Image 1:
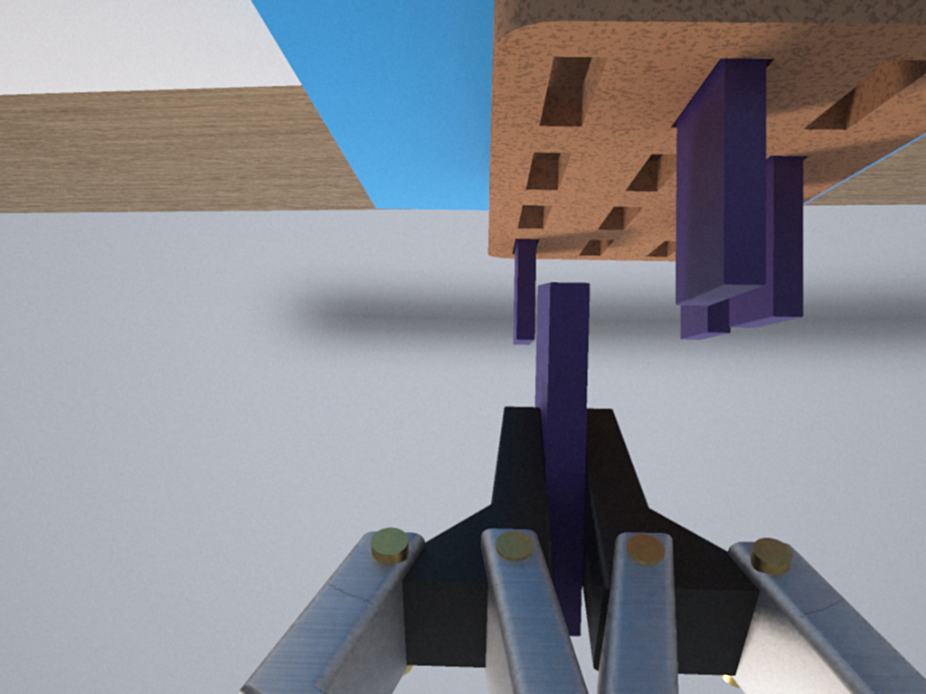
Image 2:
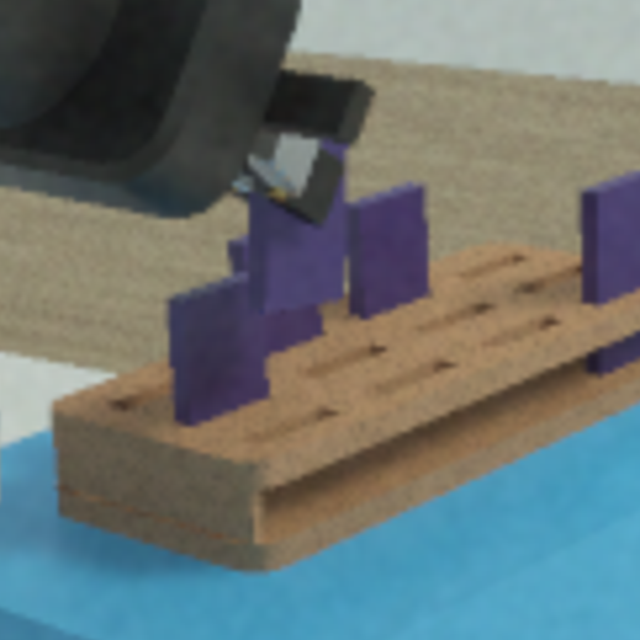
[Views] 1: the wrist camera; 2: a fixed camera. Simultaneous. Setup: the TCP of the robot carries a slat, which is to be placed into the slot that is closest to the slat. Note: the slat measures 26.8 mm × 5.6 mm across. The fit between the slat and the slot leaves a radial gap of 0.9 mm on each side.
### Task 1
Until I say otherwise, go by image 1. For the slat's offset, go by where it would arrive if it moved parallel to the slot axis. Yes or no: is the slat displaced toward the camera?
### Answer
No
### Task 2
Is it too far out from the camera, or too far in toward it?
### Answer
Too far out from the camera, 4.0 mm.
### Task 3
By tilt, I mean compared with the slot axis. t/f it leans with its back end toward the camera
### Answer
false
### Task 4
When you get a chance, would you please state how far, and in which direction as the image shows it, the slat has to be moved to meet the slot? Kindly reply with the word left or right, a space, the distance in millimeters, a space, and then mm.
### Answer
right 0.9 mm
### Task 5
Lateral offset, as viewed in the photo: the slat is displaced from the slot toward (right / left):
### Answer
Left
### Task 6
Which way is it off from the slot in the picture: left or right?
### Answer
Left
